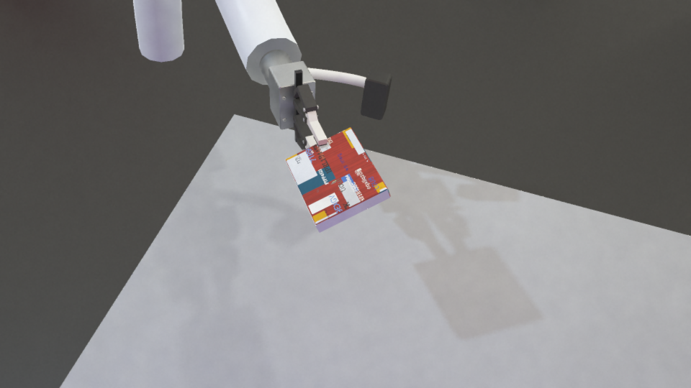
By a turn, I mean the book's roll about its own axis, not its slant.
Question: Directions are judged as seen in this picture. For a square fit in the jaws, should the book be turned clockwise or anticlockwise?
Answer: clockwise

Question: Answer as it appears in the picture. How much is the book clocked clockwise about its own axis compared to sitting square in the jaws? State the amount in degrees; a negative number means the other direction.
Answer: -20

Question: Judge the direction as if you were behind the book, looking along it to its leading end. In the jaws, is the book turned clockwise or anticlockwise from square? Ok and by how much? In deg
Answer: clockwise, 20°

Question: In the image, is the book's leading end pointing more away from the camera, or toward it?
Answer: toward

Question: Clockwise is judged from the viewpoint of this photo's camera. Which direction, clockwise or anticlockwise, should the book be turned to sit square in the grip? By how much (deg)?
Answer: clockwise, 20°
